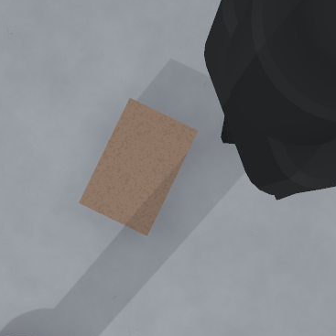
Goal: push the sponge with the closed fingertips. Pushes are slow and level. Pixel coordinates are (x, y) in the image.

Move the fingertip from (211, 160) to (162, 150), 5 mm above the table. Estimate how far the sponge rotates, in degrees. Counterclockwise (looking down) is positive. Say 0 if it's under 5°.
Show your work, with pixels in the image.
In the image, it goes mostly left.
The center of mass is at (138, 169).
The push's line passes above the center of mass.
Pushing left, above the center of mass, turns it counterclockwise.
Answer: 22
